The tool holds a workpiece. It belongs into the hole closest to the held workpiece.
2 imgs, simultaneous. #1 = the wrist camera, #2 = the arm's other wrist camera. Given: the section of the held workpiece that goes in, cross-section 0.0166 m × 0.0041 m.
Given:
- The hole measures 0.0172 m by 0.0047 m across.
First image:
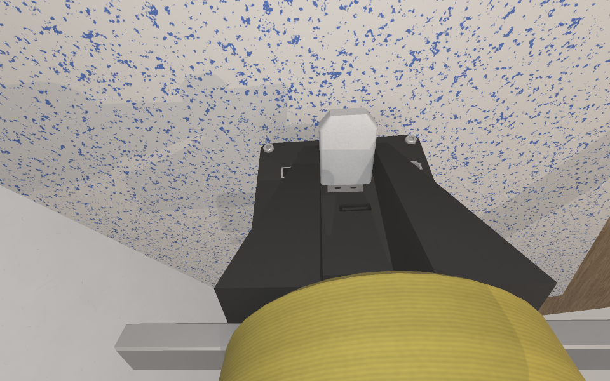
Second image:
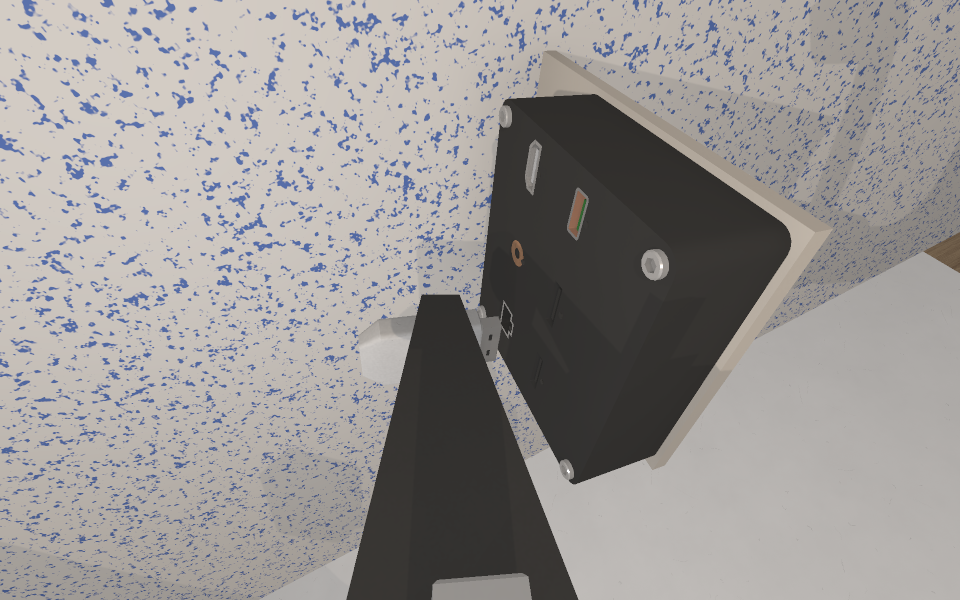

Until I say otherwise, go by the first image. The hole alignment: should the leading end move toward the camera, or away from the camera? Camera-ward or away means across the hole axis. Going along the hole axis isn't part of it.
Away
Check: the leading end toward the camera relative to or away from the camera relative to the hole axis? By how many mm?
Toward, 4.3 mm
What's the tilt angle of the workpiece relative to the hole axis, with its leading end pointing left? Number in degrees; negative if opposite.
-1
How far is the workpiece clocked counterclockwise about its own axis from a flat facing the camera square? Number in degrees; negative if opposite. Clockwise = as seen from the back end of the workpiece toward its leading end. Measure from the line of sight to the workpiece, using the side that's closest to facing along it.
6
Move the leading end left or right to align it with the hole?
Right
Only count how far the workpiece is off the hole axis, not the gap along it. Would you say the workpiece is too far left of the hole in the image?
Yes
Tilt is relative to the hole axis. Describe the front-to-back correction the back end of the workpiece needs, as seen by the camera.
Leaning toward the camera
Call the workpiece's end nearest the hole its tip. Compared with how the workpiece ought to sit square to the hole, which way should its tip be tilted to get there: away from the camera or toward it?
Away from the camera
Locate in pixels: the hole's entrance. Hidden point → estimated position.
x=354, y=207
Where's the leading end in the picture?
x=344, y=189
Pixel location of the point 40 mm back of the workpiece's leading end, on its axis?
x=347, y=115
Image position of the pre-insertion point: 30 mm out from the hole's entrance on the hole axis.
x=359, y=170
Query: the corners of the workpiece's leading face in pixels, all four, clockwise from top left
x=327, y=186, x=361, y=185, x=362, y=191, x=327, y=192
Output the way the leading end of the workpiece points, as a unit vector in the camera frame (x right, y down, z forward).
[0.06, 0.71, 0.70]
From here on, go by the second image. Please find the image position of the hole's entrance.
x=553, y=304
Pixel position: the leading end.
x=497, y=339
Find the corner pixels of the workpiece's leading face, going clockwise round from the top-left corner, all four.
x=498, y=316, x=502, y=325, x=495, y=360, x=492, y=351
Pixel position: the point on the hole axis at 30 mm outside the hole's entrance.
x=466, y=323
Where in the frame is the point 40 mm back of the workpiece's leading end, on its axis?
x=366, y=355
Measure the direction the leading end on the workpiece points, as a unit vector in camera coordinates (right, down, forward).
[0.96, -0.10, 0.24]
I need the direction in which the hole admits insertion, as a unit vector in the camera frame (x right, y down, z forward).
[0.93, -0.19, 0.32]
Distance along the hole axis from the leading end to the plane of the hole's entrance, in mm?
20.5 mm
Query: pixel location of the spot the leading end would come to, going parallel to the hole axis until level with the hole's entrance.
x=554, y=325
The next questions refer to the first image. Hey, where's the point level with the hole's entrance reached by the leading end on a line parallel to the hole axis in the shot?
x=343, y=213
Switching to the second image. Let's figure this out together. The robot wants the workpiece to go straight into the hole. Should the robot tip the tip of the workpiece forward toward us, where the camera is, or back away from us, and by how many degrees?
Back away from us, 4 degrees.
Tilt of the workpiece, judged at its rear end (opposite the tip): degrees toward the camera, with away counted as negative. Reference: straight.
-4°
